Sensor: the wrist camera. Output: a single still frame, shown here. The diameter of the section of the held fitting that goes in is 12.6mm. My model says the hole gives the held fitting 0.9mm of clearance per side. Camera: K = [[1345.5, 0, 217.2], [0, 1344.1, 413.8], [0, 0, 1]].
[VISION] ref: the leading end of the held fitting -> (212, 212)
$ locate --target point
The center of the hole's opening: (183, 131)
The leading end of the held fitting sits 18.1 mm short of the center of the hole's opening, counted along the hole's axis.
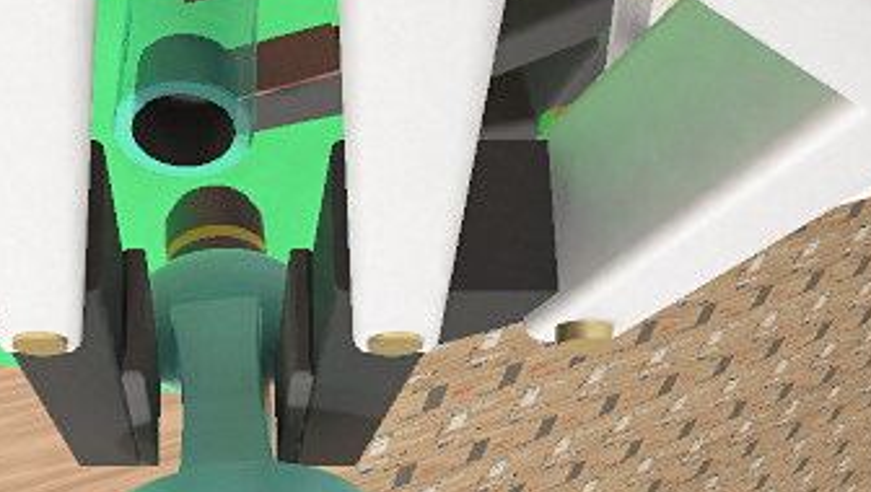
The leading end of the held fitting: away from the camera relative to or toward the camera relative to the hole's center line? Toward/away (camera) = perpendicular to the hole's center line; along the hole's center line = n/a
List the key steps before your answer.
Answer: Tip at (212, 212), hole at (183, 131)
Gap along the axis ≈ 18.1 mm
Pushed straight in, it lands at (218, 108)
Its miss has a component of 25.7 px toward the camera
Scale that way ≈ 5.23 px/mm
Offset = 25.7 / 5.23 = 4.9 mm
Answer: toward
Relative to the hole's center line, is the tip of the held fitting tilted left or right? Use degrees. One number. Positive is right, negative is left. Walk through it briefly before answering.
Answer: Tip at (212, 212)
30 mm back along its center line: (228, 411)
If it were straight, that would be at (202, 412)
The difference has a component of 26.6 px right
At about 8.66 px/mm, that's 26.6 / 8.66 = 3.1 mm
Its back end leans asin(3.1 / 30) = 6° that way, so its tip points left
Answer: -6
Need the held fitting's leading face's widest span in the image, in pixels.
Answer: 81 px
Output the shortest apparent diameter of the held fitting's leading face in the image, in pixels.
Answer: 52 px
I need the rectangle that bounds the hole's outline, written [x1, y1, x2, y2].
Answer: [131, 93, 235, 167]
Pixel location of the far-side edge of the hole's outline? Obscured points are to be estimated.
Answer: (181, 166)
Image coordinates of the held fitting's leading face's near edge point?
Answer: (214, 184)
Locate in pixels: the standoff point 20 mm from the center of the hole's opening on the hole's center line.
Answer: (175, 245)
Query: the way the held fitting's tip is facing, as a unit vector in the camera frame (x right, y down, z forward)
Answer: [-0.06, -0.85, 0.53]
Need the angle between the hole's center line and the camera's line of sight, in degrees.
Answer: 47°
